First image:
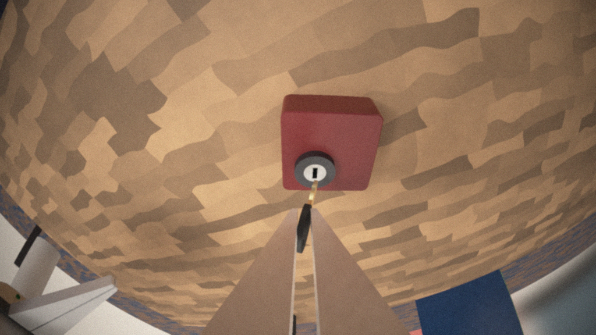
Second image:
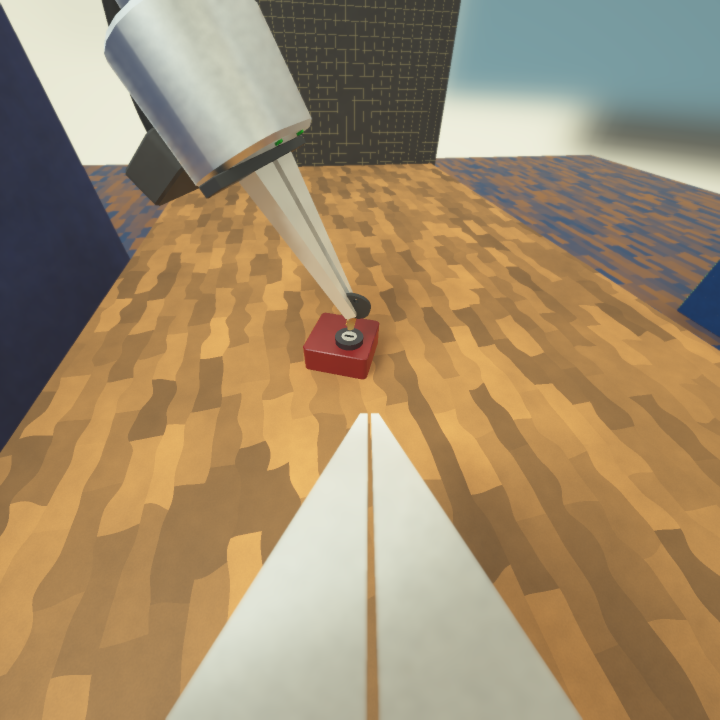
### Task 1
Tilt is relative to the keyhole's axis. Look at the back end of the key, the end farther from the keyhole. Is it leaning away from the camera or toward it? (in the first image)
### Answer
Away
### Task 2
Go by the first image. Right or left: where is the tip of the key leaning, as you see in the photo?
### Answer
right
